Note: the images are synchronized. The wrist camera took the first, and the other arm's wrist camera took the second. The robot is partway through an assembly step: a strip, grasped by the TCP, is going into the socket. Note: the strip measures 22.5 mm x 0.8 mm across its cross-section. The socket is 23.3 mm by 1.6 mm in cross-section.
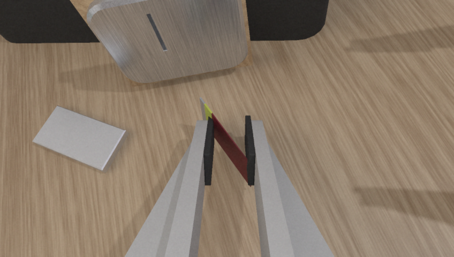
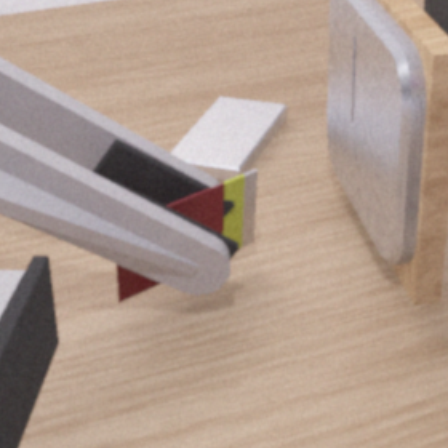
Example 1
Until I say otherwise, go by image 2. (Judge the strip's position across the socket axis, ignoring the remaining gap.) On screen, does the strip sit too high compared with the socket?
No
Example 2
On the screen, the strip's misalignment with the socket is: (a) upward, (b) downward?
(b) downward
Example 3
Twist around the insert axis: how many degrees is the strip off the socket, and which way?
8°, clockwise
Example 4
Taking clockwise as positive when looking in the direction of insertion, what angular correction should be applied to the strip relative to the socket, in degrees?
-8°
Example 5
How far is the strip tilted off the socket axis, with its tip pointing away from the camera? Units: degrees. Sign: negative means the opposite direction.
+24
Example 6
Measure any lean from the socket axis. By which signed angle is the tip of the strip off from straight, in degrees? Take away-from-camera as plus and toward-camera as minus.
+24°
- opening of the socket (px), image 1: [157, 33]
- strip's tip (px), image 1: [202, 110]
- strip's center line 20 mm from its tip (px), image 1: [225, 141]
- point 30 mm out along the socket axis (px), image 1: [158, 88]
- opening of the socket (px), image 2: [353, 81]
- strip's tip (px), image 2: [254, 206]
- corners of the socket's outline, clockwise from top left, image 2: [354, 36], [355, 38], [353, 125], [351, 122]
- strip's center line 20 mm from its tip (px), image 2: [190, 234]
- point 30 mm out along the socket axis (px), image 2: [237, 92]
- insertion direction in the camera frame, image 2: [0.97, -0.13, 0.18]
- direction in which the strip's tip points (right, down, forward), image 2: [0.77, -0.39, 0.51]
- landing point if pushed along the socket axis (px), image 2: [364, 193]
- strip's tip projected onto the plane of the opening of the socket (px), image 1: [197, 63]
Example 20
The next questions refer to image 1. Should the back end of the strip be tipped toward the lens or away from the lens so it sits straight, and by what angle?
Away from the lens, 5°
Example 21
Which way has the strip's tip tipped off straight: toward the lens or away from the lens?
Away from the lens, by 5°.
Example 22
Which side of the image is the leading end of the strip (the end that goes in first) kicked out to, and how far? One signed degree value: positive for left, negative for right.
26°
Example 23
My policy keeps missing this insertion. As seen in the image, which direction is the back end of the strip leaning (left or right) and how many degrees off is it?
Right, 26 degrees
